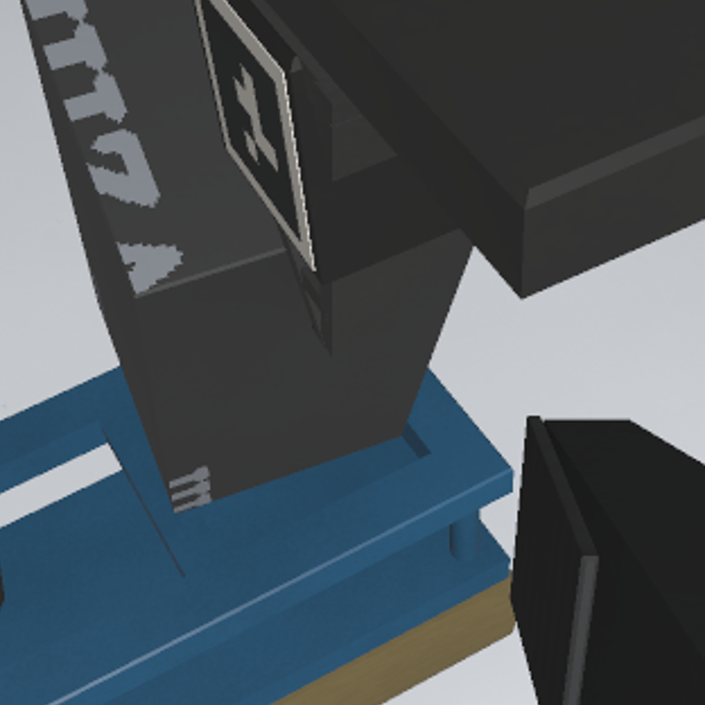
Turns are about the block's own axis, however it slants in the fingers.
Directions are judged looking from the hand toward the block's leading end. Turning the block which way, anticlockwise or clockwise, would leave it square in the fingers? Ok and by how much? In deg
4.5° anticlockwise
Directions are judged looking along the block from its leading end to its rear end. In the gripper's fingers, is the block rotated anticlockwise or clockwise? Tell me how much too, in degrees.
4.5° anticlockwise
